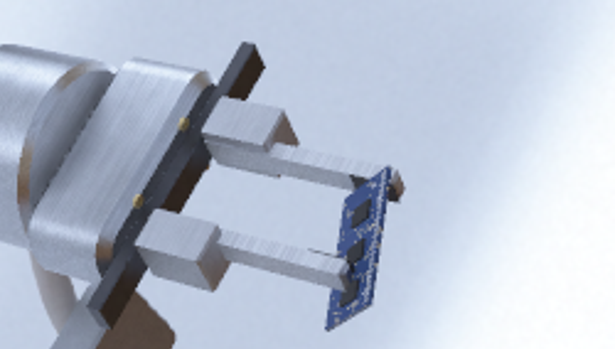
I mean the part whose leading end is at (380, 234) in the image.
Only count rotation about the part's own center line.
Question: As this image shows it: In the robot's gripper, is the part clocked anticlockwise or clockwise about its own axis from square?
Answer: Anticlockwise
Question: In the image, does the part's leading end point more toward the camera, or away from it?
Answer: Toward
